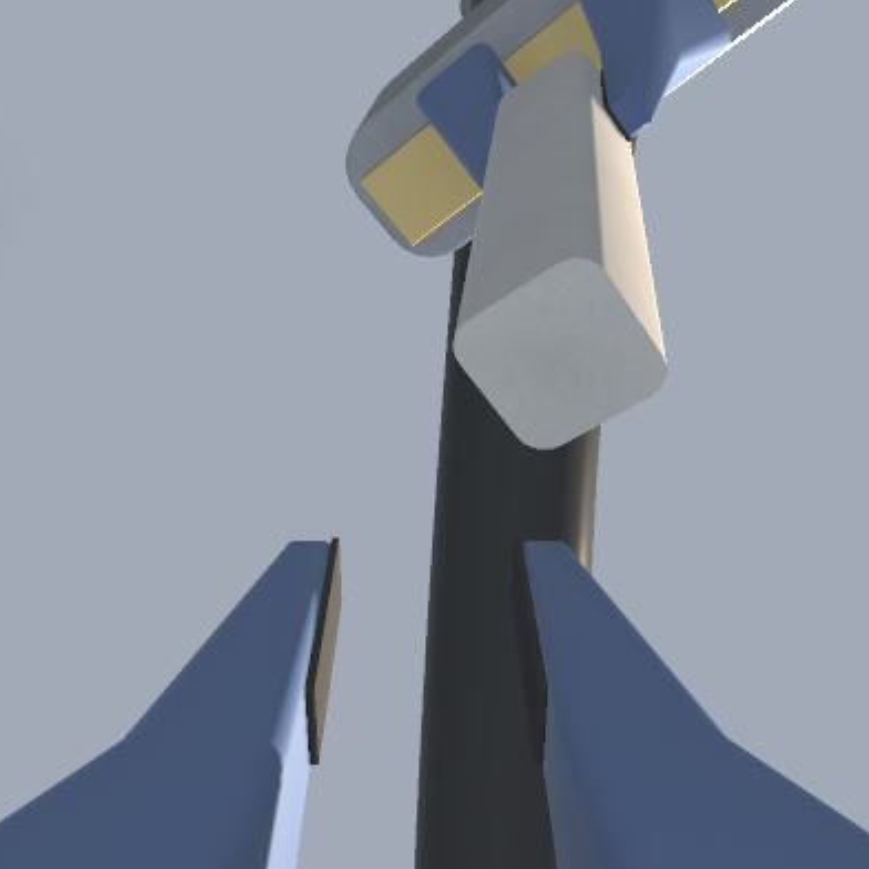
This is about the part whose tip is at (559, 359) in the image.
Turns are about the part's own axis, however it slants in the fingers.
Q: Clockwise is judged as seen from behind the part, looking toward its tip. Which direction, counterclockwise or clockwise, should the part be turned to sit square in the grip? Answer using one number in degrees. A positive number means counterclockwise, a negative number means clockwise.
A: -2
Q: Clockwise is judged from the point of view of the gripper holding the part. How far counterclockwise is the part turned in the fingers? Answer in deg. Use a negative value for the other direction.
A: 2
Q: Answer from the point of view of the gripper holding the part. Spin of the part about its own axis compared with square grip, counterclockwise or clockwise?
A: counterclockwise
